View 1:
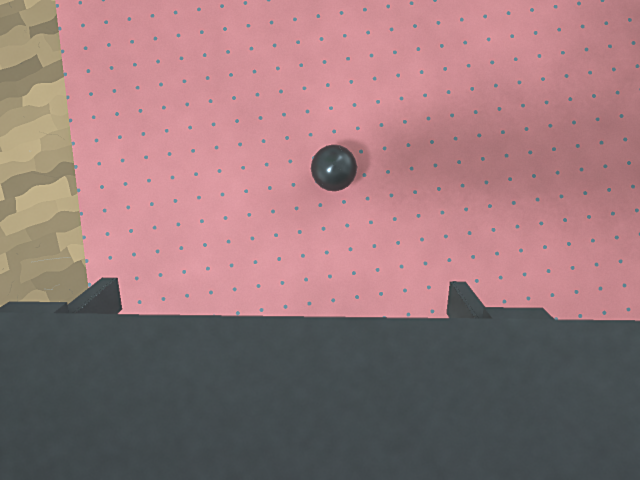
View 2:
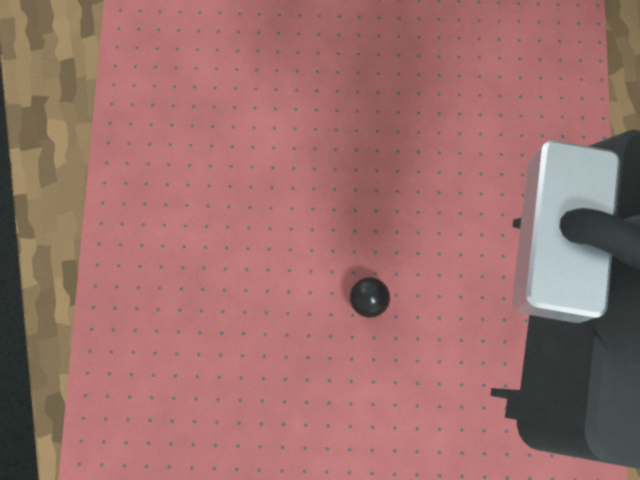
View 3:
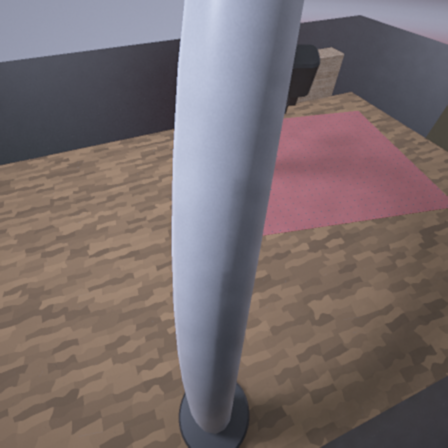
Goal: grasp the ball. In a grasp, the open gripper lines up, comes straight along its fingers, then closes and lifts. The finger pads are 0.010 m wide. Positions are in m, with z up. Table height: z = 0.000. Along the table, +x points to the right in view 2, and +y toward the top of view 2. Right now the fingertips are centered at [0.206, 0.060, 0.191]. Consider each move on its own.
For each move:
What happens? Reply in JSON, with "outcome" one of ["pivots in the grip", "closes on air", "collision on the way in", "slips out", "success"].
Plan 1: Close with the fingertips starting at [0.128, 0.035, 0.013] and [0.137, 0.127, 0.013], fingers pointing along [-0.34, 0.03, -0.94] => {"outcome": "success"}
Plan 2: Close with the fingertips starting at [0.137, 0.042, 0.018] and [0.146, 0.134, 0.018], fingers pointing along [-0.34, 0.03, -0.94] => {"outcome": "success"}
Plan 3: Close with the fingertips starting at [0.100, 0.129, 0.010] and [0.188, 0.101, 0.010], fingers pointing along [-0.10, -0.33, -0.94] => {"outcome": "closes on air"}
